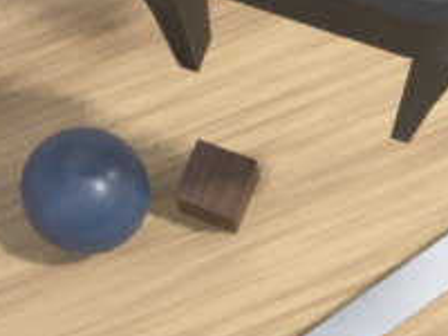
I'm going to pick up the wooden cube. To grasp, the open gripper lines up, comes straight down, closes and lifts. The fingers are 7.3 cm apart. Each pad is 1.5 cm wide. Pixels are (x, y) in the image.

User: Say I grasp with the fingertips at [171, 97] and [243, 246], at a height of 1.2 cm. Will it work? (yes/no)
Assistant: yes
